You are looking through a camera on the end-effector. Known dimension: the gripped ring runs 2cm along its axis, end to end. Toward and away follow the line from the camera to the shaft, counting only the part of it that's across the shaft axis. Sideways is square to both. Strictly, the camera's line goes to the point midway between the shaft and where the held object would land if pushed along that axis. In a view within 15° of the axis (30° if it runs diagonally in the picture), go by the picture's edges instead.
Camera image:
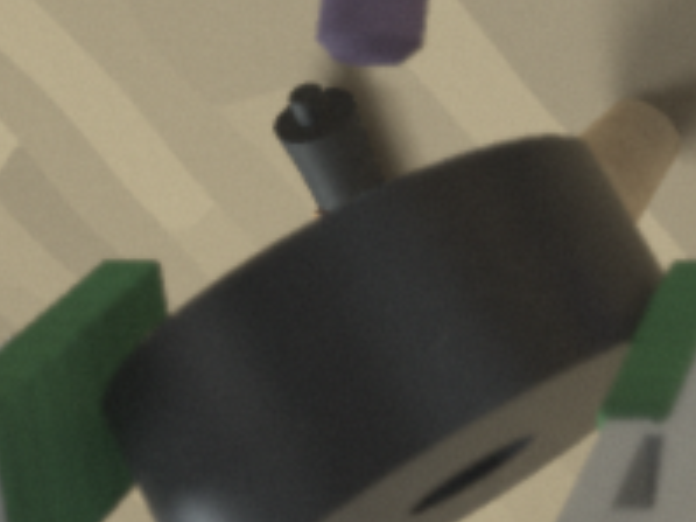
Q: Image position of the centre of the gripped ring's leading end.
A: (364, 276)

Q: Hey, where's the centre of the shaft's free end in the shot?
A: (367, 60)

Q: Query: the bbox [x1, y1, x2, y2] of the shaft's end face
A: [332, 54, 402, 67]

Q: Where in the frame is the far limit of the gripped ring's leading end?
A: (383, 333)

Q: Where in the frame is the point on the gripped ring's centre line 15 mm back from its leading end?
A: (446, 427)

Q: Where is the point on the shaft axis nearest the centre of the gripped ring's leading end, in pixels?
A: (341, 269)

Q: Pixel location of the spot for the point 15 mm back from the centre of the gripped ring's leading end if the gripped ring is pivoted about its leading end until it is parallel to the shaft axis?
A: (342, 459)

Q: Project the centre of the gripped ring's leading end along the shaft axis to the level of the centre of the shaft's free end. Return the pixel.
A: (388, 79)

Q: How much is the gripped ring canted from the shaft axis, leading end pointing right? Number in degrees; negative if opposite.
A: -31.6

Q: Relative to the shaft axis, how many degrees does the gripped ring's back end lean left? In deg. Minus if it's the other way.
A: -31.6

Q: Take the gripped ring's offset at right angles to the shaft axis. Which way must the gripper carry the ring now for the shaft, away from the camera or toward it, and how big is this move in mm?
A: Toward the camera, 8.0 mm.

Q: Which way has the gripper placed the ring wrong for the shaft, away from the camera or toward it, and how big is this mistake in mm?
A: Away from the camera, 8.0 mm.

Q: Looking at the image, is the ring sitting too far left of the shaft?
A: No

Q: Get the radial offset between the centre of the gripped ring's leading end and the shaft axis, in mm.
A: 8.2 mm
